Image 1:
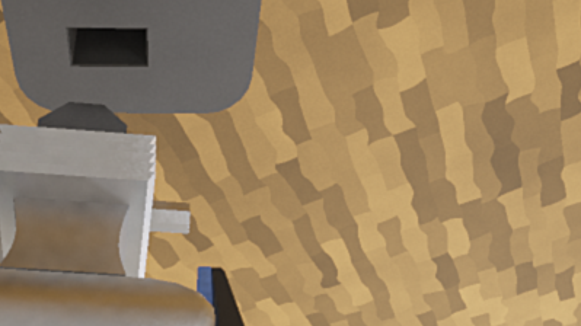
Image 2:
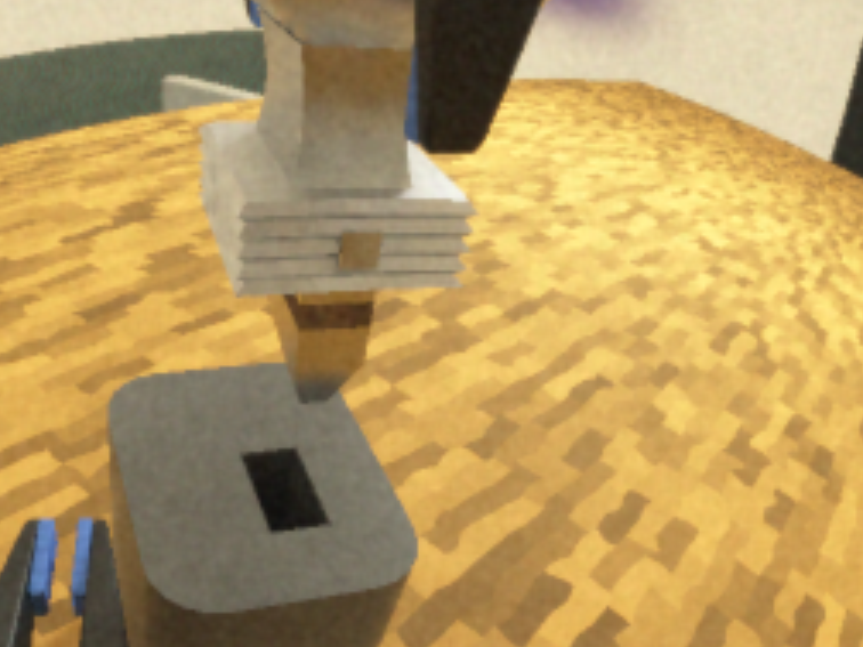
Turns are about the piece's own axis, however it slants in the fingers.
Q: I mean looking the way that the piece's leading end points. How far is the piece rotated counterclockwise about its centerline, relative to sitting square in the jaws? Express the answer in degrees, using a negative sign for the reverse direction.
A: -5
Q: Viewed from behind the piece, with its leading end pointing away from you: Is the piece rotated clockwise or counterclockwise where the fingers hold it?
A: Clockwise
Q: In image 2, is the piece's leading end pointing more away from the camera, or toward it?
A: Away
